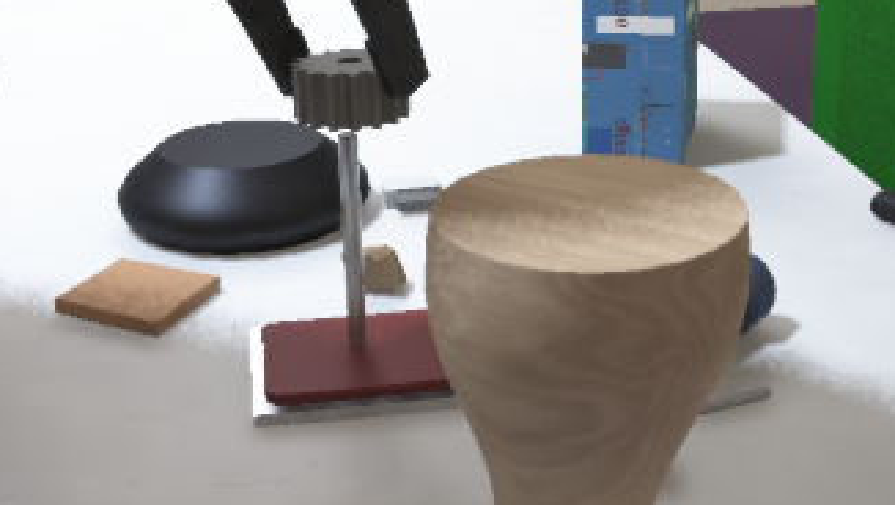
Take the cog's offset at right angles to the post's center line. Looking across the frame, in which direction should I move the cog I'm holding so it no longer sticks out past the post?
To the left.
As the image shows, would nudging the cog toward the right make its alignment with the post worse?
Yes
